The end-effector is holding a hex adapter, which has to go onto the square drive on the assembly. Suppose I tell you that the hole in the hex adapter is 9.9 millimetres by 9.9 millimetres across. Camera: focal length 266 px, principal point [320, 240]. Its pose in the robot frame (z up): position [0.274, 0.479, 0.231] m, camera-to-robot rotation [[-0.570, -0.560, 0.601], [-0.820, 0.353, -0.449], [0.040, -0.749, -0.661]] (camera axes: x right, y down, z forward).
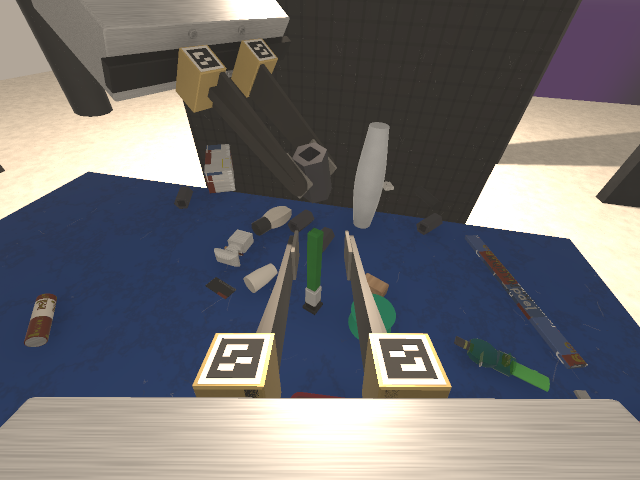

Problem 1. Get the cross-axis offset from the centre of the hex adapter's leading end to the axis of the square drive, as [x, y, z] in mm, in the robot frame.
[0.1, 0.0, 0.0]
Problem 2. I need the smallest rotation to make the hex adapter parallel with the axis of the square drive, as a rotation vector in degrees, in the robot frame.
[17, 8, 0]
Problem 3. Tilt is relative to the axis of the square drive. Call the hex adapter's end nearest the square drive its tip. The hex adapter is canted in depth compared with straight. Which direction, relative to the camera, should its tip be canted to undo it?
Toward the camera
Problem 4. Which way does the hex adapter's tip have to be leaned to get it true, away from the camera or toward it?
Toward
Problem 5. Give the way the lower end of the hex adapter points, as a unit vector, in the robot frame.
[0.13, -0.29, -0.95]
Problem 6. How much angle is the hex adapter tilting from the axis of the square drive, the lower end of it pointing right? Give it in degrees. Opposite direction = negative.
9
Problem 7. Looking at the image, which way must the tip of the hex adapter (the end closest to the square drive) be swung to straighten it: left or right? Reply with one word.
left
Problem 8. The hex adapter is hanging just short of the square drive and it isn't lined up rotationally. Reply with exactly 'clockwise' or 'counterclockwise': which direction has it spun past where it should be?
clockwise
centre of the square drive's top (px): [315, 230]
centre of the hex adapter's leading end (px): [317, 192]
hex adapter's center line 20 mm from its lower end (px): [312, 170]
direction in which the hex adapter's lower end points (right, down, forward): [0.13, 0.54, 0.84]
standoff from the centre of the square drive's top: 34.6 mm
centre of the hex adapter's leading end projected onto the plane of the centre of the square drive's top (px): [315, 230]
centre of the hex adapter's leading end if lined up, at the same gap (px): [316, 191]
